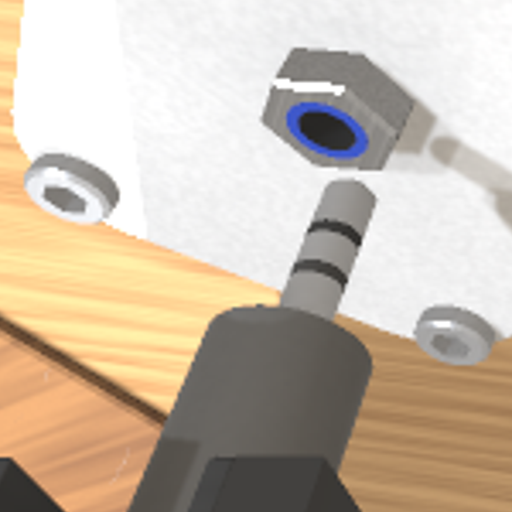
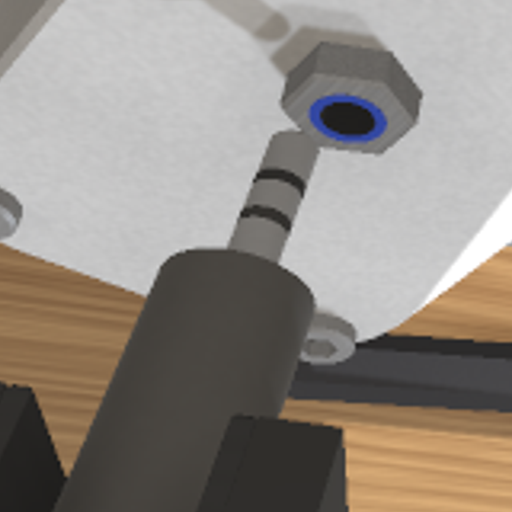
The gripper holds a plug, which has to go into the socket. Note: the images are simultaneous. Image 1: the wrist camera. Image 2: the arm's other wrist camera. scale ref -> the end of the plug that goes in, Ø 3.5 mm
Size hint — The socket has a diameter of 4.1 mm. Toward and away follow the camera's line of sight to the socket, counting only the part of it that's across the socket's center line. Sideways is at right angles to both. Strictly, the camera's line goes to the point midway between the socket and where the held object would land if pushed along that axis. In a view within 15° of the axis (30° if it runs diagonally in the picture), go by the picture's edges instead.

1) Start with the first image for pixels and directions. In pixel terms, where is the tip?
x=352, y=190
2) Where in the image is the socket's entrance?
x=327, y=130
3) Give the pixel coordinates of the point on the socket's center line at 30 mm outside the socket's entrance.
x=128, y=494
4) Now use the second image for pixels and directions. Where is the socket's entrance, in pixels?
x=348, y=118
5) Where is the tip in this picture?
x=297, y=141
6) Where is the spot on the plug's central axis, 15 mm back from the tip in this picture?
x=233, y=304
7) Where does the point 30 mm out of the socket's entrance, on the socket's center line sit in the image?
x=270, y=465
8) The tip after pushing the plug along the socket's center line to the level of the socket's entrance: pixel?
x=307, y=100
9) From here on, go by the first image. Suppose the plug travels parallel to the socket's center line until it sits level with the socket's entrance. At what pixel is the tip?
x=374, y=149
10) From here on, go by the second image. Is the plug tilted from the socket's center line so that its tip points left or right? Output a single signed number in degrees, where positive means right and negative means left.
5
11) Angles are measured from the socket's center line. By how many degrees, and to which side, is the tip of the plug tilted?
5° to the right
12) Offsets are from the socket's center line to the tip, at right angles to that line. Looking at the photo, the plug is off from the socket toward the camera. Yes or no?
Yes
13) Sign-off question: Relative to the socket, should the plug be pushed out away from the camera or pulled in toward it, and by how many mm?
Out away from the camera, 1.1 mm
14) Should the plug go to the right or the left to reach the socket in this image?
The right
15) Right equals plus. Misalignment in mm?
-3.2 mm
